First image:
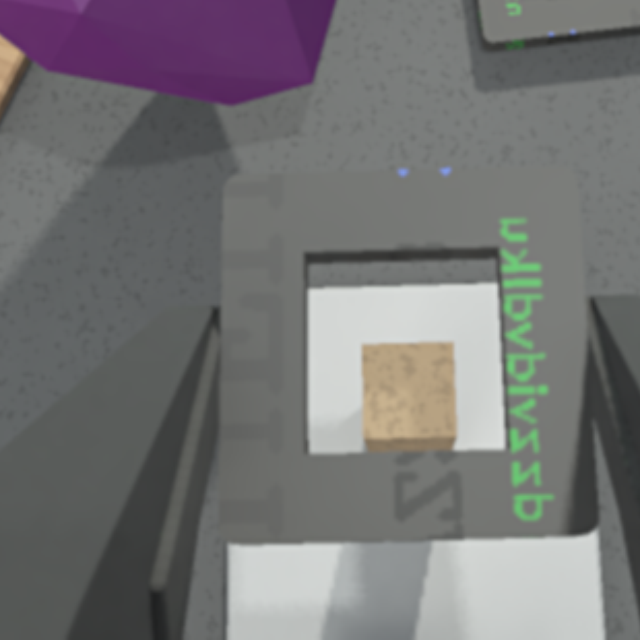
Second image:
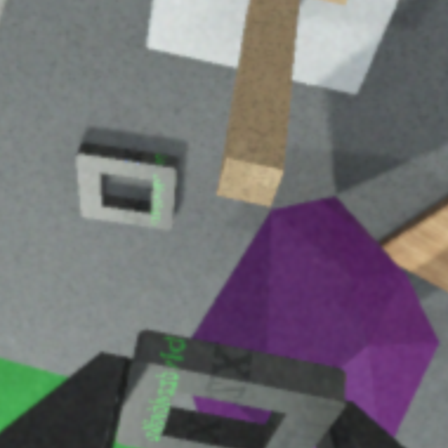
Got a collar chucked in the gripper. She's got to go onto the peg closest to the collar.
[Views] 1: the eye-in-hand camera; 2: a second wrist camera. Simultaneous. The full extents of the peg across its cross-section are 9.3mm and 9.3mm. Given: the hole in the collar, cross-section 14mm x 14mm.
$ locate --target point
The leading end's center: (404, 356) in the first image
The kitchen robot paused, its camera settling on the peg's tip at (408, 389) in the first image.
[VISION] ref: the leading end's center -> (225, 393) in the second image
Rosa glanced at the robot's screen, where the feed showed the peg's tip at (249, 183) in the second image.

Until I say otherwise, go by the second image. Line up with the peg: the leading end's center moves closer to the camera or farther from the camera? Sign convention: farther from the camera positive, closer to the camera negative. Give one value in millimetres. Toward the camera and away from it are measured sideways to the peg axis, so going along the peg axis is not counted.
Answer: 2.0
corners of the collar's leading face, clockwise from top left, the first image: (230, 190), (569, 181), (593, 537), (226, 546)
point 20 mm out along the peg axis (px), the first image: (408, 362)
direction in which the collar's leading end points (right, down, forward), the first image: [0.01, 0.32, 0.95]
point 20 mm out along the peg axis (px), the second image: (236, 283)
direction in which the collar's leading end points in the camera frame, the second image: [0.12, -0.80, 0.59]
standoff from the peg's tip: 39.1 mm
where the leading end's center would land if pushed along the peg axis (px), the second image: (253, 175)
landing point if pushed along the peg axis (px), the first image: (407, 410)
